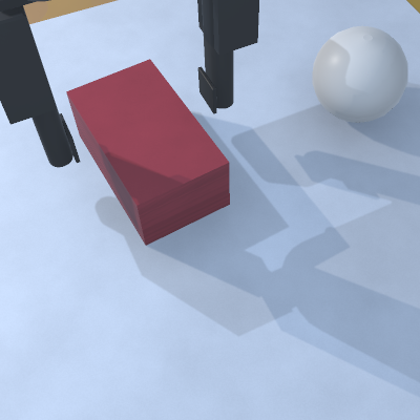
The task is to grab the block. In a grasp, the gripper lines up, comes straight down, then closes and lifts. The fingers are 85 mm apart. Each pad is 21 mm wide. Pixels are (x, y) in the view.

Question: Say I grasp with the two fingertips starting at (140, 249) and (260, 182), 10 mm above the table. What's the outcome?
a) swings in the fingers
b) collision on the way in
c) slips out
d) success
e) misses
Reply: d
